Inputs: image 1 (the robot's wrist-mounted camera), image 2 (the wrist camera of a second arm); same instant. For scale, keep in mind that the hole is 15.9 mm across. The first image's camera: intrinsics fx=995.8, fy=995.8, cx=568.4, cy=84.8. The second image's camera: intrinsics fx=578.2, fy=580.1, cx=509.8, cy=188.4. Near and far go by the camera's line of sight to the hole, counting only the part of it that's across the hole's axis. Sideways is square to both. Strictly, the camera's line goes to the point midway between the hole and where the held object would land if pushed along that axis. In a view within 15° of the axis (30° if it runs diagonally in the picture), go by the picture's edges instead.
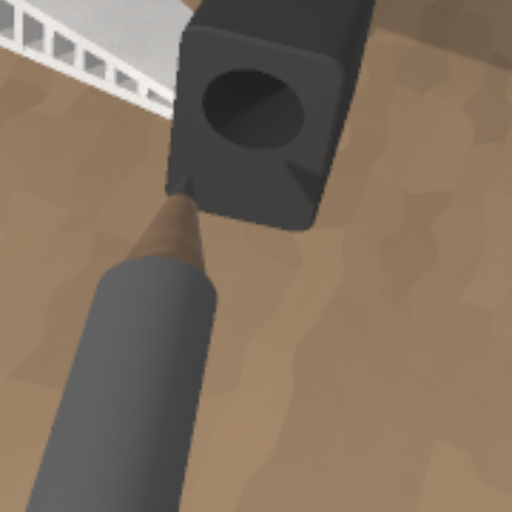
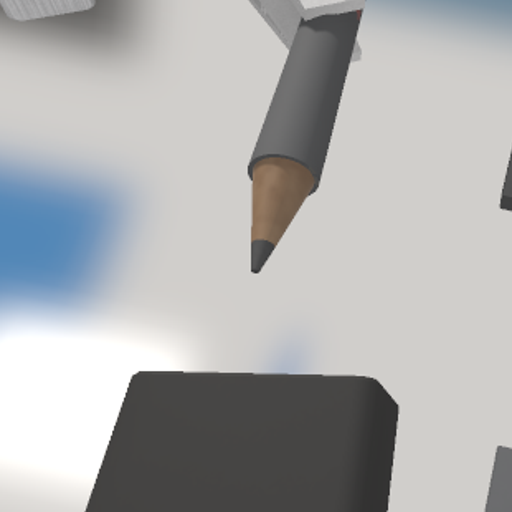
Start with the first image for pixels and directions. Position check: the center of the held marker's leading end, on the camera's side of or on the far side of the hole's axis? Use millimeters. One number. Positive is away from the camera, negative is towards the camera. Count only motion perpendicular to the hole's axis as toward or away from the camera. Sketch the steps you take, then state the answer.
The first image: leading end at (187, 179), hole at (253, 110)
The second image: leading end at (255, 271), hole at (243, 388)
Let g be the gap along the axis, d the offset away from the first image's camera, and s the offset to the right in the first image
s ≈ -4.5 mm
In the first image it looks 12.2 mm out along the axis: 0.65 g + 0.76 d + 0.02 s = 12.2
In the second image it looks 19.7 mm out along the axis: 0.98 g + 0.1 d - 0.14 s = 19.7
Solving: g = 19.5 mm, d = -0.5 mm
Final answer: -0.5
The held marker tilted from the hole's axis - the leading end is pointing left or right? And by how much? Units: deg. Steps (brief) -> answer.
Leading end at (187, 179)
30 mm back along its center line: (144, 349)
If it were straight, that would be at (104, 349)
The difference has a component of 36.4 px right
At about 9.05 px/mm, that's 36.4 / 9.05 = 4.0 mm
Its rear end leans asin(4.0 / 30) = 8° that way, so its leading end points left
Final answer: left, 8 deg
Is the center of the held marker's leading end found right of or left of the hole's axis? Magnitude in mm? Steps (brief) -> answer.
Leading end at (187, 179), hole at (253, 110)
Gap along the axis ≈ 19.4 mm
Pushed straight in, it lands at (226, 98)
Its miss has a component of 29.6 px left
Scale that way ≈ 6.65 px/mm
Offset = 29.6 / 6.65 = 4.5 mm
Final answer: left, 4.5 mm
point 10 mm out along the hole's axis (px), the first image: (235, 150)
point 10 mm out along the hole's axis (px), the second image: (258, 330)
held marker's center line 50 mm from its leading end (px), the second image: (311, 85)
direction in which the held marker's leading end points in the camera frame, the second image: [0.01, 0.78, -0.63]
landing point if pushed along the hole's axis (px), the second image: (226, 382)
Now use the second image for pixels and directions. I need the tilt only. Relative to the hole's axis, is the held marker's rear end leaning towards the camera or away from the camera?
away
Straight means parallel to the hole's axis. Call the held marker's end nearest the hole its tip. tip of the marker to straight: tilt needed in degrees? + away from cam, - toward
+8°
